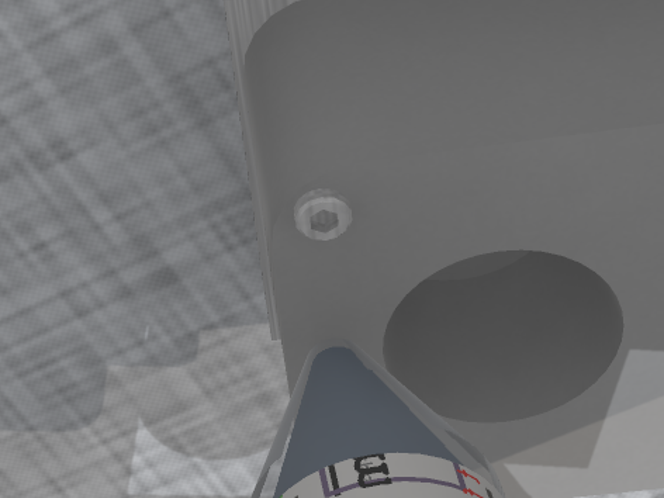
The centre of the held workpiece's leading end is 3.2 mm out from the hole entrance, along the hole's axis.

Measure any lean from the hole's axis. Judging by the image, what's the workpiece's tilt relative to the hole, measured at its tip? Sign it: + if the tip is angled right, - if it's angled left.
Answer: -3°

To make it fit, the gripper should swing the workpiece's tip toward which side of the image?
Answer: Right

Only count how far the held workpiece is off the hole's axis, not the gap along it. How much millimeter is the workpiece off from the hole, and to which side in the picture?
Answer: 17.4 mm to the left

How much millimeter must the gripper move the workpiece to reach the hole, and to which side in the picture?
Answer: 17.4 mm to the right

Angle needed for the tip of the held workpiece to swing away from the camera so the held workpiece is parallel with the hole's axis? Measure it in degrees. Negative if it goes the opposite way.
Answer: -4

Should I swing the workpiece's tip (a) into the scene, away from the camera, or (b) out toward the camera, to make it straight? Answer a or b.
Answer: b
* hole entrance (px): [502, 339]
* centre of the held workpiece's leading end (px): [334, 360]
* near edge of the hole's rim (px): [483, 254]
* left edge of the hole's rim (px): [385, 364]
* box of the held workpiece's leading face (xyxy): [306, 338, 362, 381]
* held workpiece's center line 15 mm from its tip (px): [361, 465]
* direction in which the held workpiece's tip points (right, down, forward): [0.00, -0.46, 0.89]
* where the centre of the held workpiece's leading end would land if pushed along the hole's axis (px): [330, 338]
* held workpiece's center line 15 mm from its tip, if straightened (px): [356, 473]
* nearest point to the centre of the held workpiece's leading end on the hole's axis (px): [509, 361]
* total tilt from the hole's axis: 4°
